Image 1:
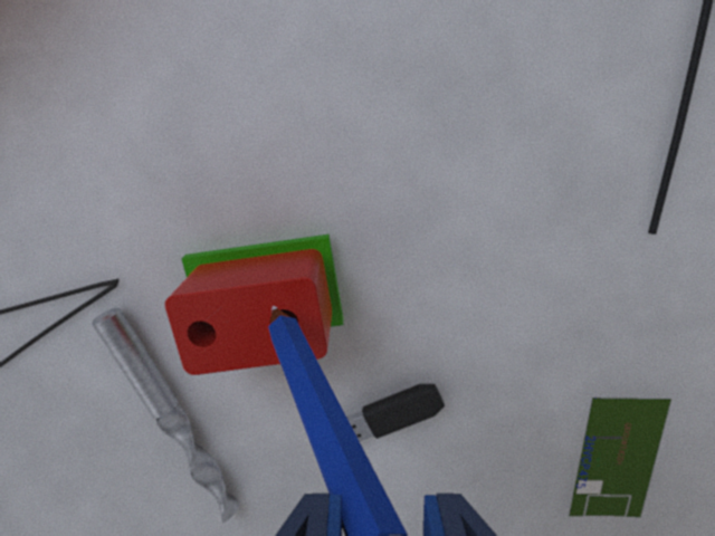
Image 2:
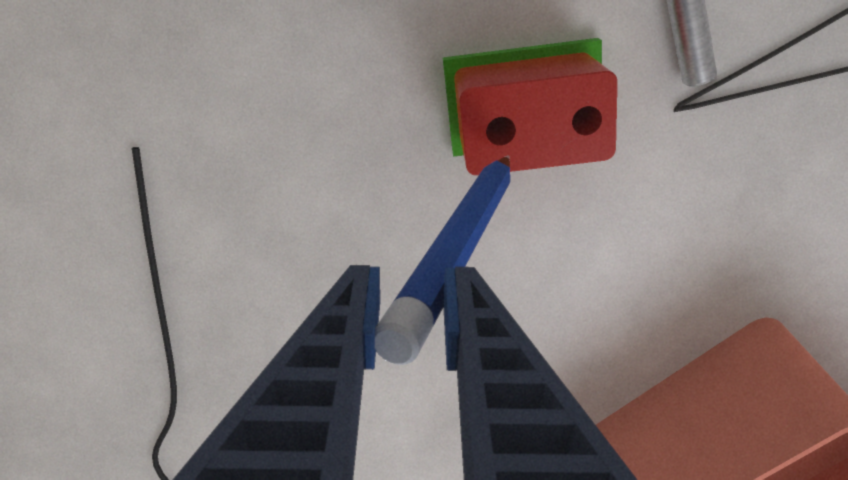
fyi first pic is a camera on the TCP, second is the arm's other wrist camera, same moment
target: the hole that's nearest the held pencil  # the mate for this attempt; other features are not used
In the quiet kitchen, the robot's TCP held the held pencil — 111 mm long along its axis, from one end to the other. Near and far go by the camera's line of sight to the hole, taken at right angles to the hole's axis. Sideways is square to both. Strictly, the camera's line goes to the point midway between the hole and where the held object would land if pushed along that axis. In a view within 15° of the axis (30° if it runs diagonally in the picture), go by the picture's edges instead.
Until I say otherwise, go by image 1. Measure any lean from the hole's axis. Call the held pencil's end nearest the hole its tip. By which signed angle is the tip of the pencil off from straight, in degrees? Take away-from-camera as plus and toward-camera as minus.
+7.2°
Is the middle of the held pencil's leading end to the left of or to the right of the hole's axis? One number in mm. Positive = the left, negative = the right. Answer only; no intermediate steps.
5.1
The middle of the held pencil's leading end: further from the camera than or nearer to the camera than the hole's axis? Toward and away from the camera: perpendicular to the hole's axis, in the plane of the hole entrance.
nearer
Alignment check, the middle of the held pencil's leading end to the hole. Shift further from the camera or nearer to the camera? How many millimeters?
6.2 mm further
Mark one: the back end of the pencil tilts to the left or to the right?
right
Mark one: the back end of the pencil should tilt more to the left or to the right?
left
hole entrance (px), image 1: [284, 322]
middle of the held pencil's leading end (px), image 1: [273, 307]
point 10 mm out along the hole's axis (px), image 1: [280, 336]
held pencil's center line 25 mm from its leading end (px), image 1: [288, 340]
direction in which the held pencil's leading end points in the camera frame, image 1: [-0.32, -0.30, 0.90]
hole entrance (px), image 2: [500, 131]
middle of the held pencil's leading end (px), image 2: [508, 156]
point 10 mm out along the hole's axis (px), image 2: [504, 140]
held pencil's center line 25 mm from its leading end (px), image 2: [492, 182]
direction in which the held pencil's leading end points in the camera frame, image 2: [0.31, -0.43, 0.85]
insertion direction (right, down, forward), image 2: [-0.01, -0.46, 0.89]
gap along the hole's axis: 4.1 mm
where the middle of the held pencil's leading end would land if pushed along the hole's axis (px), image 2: [506, 152]
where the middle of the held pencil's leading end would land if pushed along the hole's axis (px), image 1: [275, 302]
